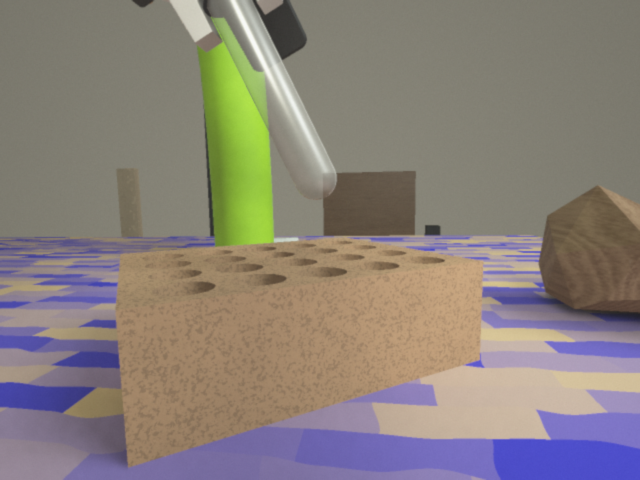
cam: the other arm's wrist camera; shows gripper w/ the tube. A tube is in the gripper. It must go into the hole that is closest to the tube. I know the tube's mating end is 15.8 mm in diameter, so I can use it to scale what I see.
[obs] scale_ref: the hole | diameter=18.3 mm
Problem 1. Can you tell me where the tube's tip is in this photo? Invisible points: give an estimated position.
(324, 197)

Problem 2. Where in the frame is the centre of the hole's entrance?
(322, 271)

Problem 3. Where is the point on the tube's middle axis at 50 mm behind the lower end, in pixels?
(264, 74)

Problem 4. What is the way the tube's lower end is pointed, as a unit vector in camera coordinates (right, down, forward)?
[0.44, 0.90, 0.04]

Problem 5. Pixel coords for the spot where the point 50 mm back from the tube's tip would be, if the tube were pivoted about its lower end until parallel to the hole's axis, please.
(322, 55)

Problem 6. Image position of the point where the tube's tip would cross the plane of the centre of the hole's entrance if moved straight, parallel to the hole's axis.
(325, 268)

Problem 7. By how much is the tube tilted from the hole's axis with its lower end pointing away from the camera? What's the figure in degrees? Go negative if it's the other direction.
-3.6

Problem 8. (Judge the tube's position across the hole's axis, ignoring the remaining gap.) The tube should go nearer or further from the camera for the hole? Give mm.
Nearer, 6 mm.

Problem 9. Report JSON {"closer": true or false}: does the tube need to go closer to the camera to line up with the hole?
{"closer": true}

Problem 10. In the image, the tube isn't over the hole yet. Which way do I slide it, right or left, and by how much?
Left, 1 mm

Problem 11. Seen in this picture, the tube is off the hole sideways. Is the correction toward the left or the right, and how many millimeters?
Toward the left, 1 mm

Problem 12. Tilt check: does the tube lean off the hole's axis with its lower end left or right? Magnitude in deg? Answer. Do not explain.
Right, 25.4 degrees

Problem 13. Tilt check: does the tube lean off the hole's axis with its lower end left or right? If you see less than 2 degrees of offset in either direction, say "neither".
Right
